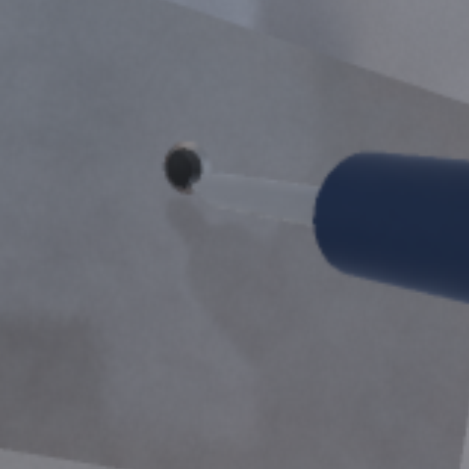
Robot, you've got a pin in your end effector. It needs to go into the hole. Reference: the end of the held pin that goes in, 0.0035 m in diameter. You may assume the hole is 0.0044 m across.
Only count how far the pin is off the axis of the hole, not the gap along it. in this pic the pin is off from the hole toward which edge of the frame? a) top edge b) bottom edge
b
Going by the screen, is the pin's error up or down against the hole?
The error is down on the screen.
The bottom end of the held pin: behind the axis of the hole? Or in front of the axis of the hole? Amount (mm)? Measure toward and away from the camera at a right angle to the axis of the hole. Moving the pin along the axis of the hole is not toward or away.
4.8 mm in front
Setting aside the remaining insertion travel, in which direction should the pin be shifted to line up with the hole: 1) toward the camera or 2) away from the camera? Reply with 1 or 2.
2
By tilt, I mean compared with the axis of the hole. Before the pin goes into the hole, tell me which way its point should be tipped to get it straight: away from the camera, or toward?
Toward
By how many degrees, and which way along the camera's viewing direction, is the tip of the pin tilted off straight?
2° away from the camera
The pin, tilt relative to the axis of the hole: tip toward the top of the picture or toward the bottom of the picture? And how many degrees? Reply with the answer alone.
9° up
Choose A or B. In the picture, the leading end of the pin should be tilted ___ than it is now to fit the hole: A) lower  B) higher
A
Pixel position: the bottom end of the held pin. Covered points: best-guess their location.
(193, 186)
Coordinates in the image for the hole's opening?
(187, 167)
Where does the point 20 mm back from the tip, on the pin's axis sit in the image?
(305, 204)
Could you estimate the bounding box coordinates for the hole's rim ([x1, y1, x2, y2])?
[169, 147, 204, 187]
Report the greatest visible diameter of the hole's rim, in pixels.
40
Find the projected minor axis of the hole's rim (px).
35
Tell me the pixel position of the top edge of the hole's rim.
(184, 147)
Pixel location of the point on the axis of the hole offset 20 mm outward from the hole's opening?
(291, 149)
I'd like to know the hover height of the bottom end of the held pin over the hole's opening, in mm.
9.0
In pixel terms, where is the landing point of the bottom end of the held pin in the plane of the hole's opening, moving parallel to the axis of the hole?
(151, 192)
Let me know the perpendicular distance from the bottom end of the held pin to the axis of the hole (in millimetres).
5.2
